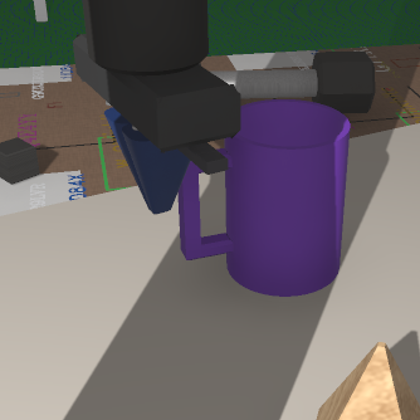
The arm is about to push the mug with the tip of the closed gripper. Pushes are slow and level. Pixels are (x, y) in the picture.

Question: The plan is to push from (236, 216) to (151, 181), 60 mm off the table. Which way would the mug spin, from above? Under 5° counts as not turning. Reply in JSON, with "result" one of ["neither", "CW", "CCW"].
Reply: {"result": "CW"}
